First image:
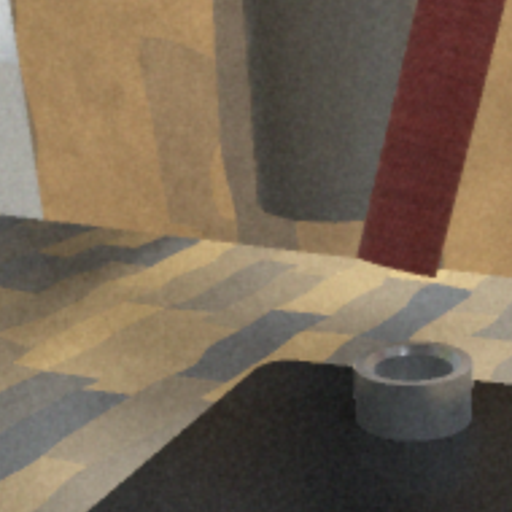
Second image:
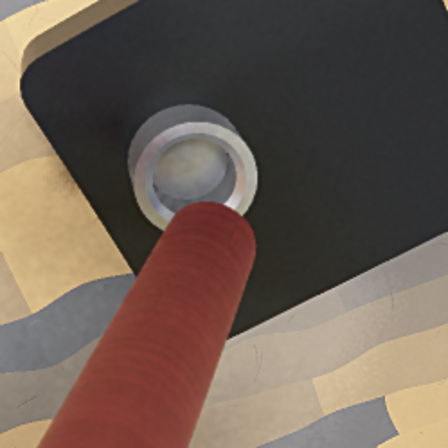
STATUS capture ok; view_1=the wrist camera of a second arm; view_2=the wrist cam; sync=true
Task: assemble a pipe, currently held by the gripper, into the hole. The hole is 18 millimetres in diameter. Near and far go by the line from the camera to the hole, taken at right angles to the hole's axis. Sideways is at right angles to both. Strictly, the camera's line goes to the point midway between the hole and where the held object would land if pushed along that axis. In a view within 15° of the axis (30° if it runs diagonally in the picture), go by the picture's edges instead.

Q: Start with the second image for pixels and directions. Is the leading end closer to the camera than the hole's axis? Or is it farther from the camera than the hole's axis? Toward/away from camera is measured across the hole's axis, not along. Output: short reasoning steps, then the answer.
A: The second image: leading end at [210, 244], hole at [196, 181]
The first image: leading end at [396, 266], hole at [412, 362]
Let g be the gap along the axis, d the offset away from the second image's camera, and s the offset to the right in the second image
s ≈ -2.4 mm
In the second image it looks 12.2 mm out along the axis: 0.39 g + 0.92 d + 0.02 s = 12.2
In the first image it looks 20.6 mm out along the axis: 0.93 g + 0.16 d - 0.34 s = 20.6
Solving: g = 20.5 mm, d = 4.6 mm
Final answer: farther

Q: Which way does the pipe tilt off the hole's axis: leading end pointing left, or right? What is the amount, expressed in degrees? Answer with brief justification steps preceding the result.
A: Leading end at [210, 244]
50 mm back along its center line: [147, 379]
If it were straight, that would be at [266, 390]
The difference has a component of 106.7 px left
At about 6.85 px/mm, that's 106.7 / 6.85 = 15.6 mm
Its tail end leans asin(15.6 / 50) = 18° that way, so its leading end points right
Final answer: right, 18°

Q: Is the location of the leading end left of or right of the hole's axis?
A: left
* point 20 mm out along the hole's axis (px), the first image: [411, 274]
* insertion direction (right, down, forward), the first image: [0.02, 0.89, 0.45]
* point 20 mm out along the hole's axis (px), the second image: [212, 218]
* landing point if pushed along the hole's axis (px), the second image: [193, 204]
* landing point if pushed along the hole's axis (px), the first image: [398, 355]
